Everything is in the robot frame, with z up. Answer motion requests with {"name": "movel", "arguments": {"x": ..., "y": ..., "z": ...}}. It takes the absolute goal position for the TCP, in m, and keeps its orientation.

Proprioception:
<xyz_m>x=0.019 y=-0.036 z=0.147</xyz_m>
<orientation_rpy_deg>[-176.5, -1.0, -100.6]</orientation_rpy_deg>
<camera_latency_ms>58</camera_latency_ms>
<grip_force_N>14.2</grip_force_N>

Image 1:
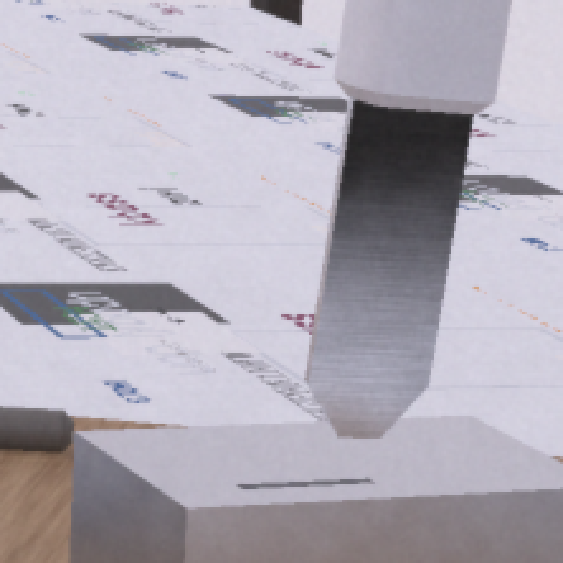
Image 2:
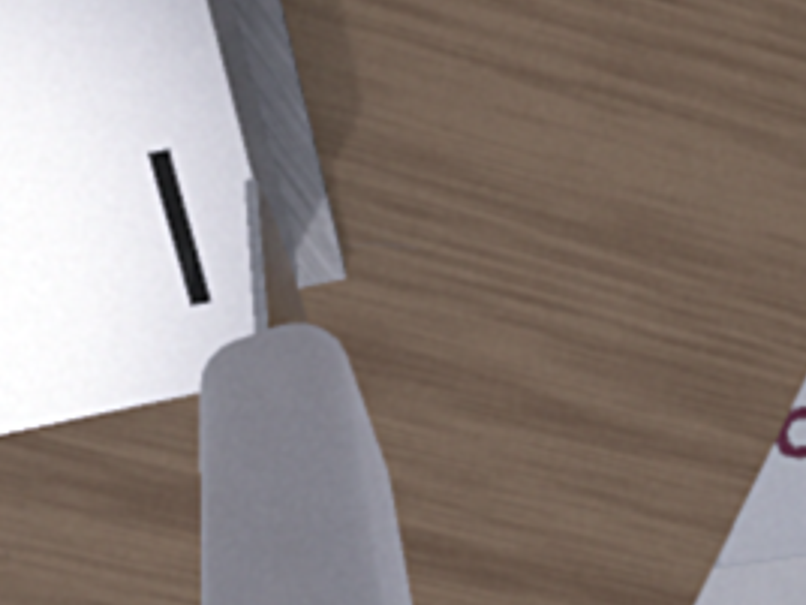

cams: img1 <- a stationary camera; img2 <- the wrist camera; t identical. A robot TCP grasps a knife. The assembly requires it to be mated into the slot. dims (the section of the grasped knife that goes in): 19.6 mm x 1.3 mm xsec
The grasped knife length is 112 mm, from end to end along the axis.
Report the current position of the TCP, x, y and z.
x=0.019 y=-0.036 z=0.147
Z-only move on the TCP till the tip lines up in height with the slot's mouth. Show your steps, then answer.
Now at x=0.019 y=-0.036 z=0.147
Move by x=0.000 y=0.000 z=-0.010
x: 0.019 + 0.000 = 0.019
y: -0.036 + 0.000 = -0.036
z: 0.147 - 0.010 = 0.137
Final answer: {"name": "movel", "arguments": {"x": 0.019, "y": -0.036, "z": 0.137}}
